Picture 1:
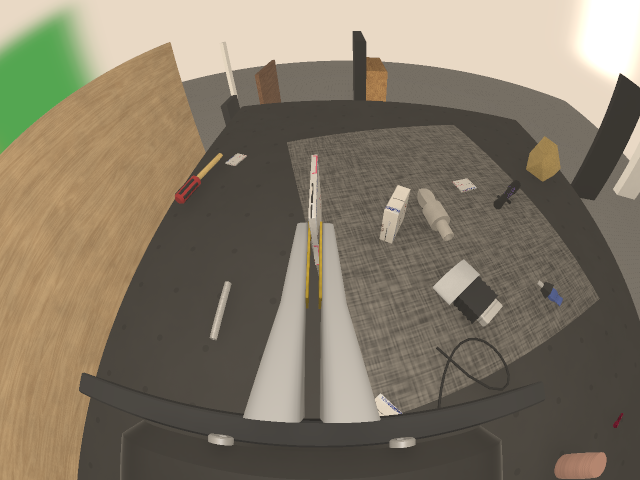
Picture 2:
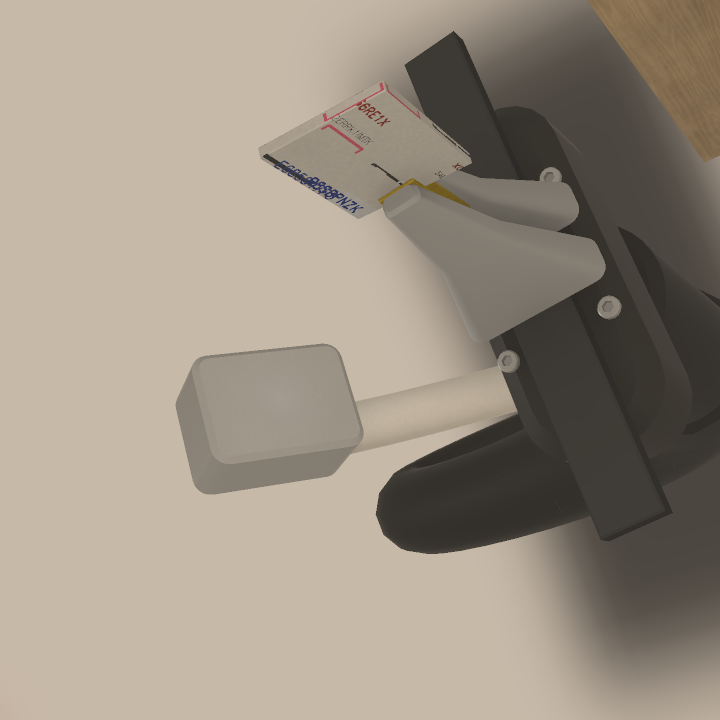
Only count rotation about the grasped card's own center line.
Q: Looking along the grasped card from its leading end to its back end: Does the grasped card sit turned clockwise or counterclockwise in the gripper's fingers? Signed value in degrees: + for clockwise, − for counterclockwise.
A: 5
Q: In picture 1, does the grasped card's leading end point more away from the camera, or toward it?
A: Away
